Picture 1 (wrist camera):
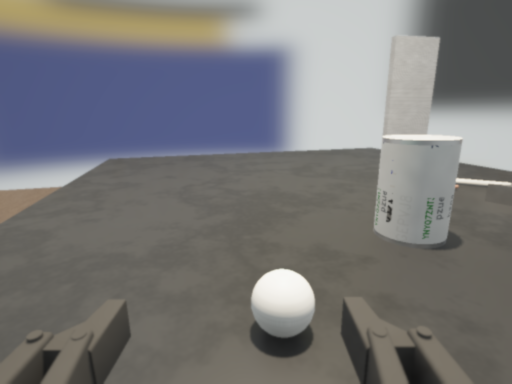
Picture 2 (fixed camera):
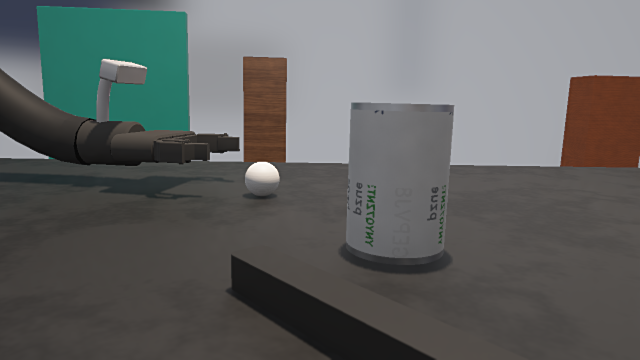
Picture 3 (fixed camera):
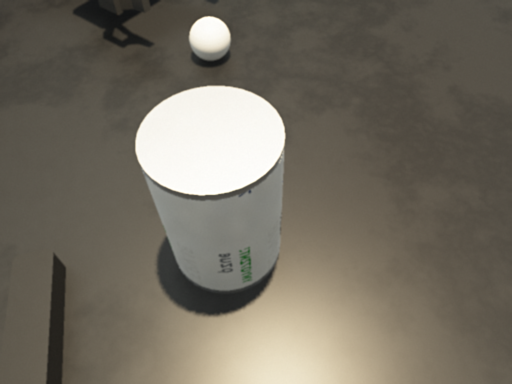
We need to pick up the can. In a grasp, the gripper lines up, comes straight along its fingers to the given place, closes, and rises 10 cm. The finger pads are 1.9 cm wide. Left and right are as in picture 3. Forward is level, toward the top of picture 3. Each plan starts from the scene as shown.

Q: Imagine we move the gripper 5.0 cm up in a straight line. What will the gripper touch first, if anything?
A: Nothing

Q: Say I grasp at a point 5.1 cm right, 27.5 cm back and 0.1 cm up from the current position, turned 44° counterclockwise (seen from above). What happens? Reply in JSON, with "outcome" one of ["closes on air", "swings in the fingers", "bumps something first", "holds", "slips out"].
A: {"outcome": "holds"}

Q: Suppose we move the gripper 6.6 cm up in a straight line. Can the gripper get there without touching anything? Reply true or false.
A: true

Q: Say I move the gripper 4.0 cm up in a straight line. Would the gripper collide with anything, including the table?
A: No
